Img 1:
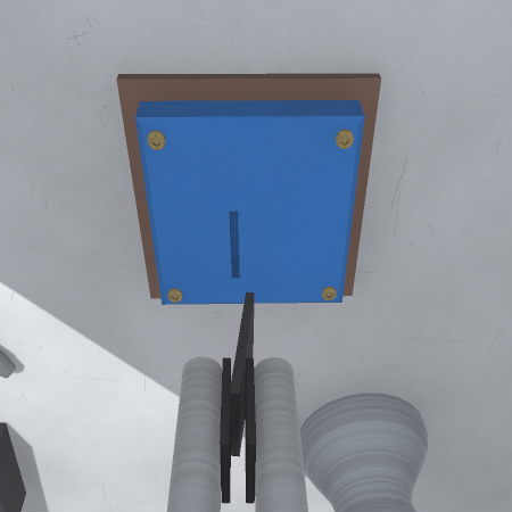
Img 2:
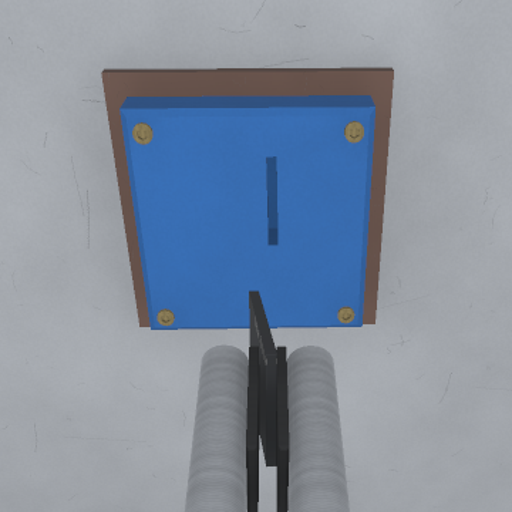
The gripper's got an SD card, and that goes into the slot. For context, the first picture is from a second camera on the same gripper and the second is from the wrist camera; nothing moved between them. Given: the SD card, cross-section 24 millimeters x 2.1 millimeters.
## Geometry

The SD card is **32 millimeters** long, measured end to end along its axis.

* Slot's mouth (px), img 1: (234, 246)
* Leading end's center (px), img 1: (249, 328)
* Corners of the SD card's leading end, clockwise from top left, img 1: (245, 291), (254, 292), (253, 360), (245, 360)
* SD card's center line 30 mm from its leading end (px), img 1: (235, 419)
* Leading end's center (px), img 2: (254, 342)
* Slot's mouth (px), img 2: (272, 202)
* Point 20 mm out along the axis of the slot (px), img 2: (272, 231)
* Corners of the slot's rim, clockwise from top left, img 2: (266, 156), (276, 156), (278, 245), (268, 245)
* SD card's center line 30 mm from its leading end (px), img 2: (270, 408)
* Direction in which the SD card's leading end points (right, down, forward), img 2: [-0.15, -0.53, 0.84]
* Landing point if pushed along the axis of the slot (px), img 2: (258, 239)
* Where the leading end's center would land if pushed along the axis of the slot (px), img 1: (247, 216)
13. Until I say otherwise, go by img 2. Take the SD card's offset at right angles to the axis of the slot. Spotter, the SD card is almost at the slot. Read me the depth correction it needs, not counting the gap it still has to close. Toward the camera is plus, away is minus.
+10.5 mm
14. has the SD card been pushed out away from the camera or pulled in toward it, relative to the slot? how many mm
pushed out away from the camera, 10.5 mm
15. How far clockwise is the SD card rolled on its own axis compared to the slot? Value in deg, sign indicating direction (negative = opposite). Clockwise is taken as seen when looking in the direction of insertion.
2
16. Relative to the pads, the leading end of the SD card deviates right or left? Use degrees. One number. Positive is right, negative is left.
-7
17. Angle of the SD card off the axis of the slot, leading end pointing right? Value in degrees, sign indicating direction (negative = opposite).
-7
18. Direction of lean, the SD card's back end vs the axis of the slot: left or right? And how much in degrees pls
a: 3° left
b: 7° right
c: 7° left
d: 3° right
b
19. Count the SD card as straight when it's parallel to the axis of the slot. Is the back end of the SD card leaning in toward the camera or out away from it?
toward
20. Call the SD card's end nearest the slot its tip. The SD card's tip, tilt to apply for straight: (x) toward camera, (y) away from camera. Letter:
x
